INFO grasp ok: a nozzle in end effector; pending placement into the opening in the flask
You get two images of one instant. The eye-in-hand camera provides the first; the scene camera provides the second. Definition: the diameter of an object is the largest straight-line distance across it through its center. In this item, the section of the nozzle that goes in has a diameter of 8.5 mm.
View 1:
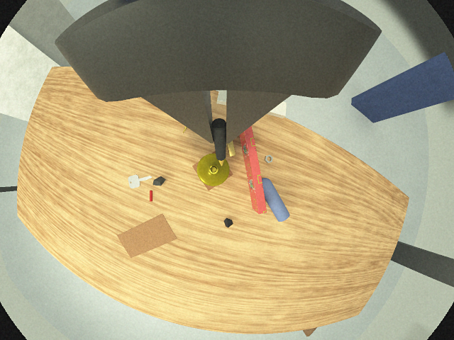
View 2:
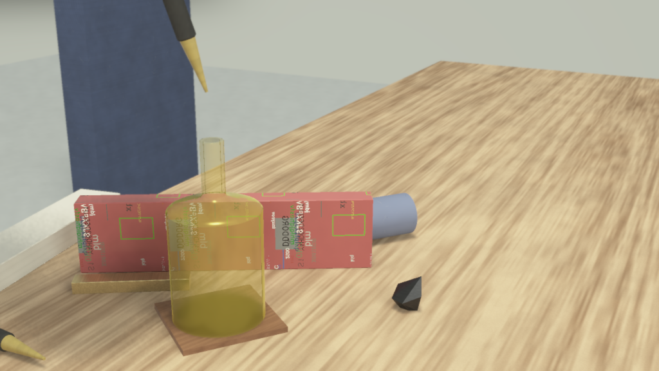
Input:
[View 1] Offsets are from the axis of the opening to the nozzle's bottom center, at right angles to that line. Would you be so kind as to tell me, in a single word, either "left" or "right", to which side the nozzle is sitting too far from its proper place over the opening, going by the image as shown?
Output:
right
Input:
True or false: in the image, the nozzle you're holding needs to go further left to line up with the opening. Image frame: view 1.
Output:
True
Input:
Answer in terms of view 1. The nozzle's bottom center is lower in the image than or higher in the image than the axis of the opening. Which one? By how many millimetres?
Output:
4 mm higher
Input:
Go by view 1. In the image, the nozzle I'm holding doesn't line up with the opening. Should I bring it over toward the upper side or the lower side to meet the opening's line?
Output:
lower
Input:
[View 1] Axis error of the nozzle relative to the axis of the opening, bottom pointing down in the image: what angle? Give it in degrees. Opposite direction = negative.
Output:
16
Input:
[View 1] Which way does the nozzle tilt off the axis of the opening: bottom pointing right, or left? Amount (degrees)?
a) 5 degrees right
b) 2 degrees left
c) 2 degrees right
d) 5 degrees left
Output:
a
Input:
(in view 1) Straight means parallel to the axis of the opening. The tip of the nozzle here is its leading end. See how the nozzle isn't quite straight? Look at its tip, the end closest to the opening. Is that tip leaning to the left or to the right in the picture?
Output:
Right
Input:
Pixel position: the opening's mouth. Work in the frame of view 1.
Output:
(213, 169)
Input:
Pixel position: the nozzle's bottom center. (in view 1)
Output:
(221, 165)
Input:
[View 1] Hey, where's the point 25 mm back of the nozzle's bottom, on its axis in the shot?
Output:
(221, 158)
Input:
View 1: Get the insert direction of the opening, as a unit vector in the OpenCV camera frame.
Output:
[-0.10, 0.02, 1.00]
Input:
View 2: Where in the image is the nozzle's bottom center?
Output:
(206, 92)
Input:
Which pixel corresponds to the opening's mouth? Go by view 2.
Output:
(211, 140)
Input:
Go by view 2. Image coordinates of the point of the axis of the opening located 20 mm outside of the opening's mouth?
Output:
(209, 103)
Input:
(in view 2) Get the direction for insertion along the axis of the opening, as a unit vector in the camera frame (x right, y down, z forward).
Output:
[-0.01, 0.95, 0.32]
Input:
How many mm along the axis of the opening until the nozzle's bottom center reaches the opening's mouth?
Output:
24 mm
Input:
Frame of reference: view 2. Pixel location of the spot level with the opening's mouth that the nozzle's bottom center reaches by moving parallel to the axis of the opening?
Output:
(208, 135)
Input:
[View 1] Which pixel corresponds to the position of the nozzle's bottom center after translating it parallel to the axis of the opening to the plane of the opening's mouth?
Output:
(220, 166)
